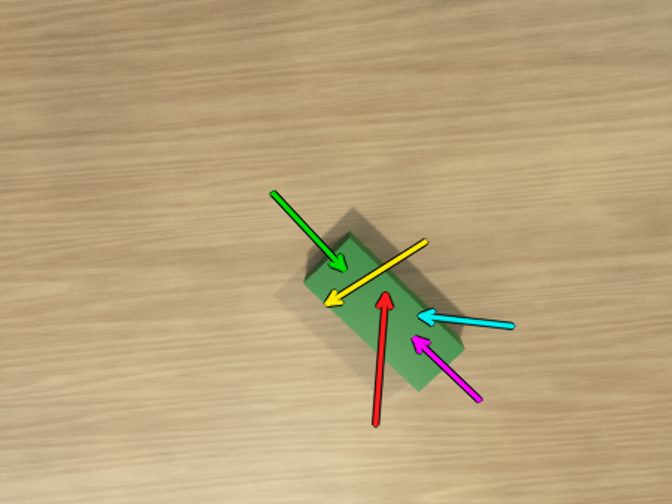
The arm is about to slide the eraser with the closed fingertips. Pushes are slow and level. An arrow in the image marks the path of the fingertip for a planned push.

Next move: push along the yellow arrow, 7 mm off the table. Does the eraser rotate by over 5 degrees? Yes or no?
Yes
